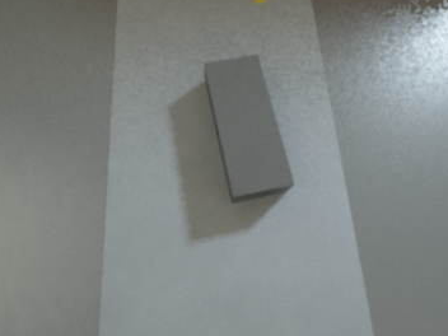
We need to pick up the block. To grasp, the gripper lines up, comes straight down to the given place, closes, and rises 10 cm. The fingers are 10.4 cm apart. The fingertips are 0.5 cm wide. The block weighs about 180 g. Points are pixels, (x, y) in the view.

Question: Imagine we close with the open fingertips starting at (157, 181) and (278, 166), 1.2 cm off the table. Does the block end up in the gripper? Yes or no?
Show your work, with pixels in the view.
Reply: Way in: a finger hits the block at (285, 156).
Answer: No
